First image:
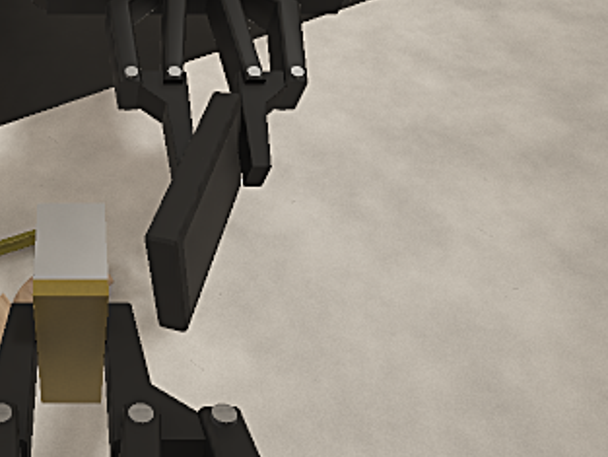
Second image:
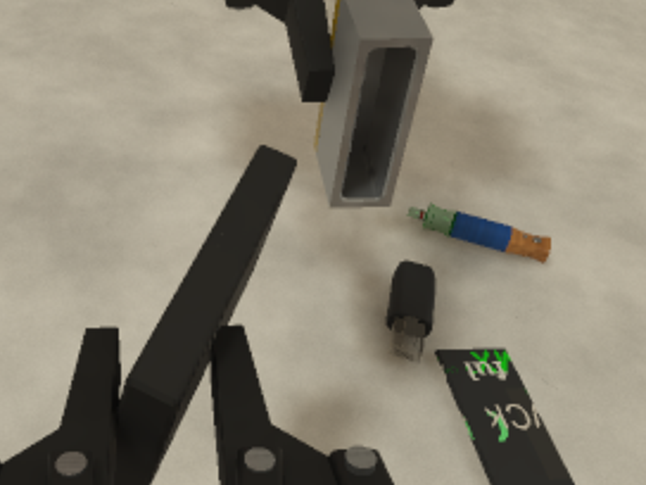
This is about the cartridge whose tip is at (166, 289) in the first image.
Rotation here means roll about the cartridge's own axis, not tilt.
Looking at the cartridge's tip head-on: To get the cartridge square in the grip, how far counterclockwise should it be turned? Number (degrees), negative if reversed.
-12
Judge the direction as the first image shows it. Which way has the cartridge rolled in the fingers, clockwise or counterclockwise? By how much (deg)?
12° counterclockwise
